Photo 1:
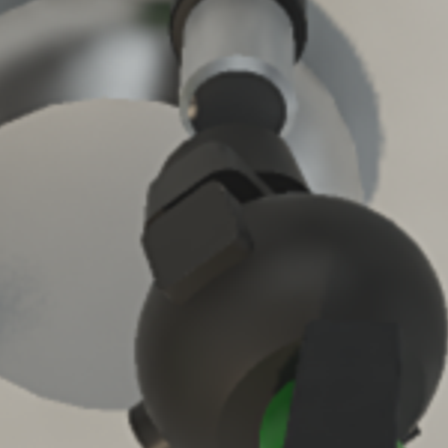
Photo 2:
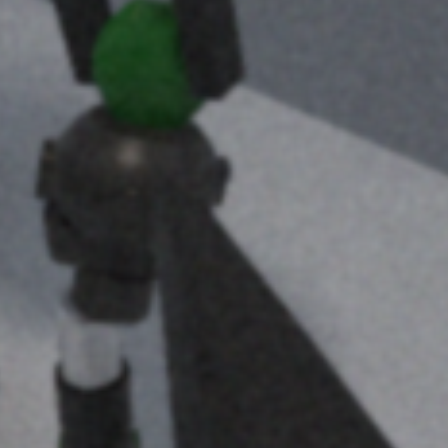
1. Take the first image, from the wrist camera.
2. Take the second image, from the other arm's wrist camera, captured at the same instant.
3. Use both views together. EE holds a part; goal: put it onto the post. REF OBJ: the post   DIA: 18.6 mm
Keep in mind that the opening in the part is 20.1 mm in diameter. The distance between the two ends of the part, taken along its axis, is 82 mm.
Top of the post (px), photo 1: [237, 112]
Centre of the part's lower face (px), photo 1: [226, 181]
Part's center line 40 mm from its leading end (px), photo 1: [296, 348]
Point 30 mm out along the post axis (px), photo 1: [236, 219]
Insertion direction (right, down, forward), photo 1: [-0.10, -0.49, 0.86]
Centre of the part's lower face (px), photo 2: [110, 304]
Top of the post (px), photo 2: [86, 299]
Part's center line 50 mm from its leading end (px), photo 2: [143, 132]
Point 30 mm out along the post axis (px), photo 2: [79, 210]
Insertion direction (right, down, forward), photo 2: [0.06, 0.78, 0.63]
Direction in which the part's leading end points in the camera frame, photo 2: [-0.15, 0.86, 0.49]
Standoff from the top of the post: 4 mm
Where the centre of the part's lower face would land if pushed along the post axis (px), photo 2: [110, 315]
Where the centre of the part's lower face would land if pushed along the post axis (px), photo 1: [226, 168]

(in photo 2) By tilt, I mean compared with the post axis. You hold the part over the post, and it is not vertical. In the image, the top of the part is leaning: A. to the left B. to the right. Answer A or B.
B

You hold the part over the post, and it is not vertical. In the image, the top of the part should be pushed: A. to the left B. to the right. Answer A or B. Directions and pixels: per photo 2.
A

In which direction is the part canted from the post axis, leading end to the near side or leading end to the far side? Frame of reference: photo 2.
Near side

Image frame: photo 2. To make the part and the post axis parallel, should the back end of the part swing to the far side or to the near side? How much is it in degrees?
Near side, 8°

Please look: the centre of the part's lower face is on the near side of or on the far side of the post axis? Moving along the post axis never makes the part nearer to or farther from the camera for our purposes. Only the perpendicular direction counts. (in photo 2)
Near side

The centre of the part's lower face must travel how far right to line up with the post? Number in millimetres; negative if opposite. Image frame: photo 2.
-7

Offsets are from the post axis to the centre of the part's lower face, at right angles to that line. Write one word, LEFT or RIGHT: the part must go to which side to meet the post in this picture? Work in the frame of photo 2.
LEFT

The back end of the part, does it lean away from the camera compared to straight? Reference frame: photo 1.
Yes
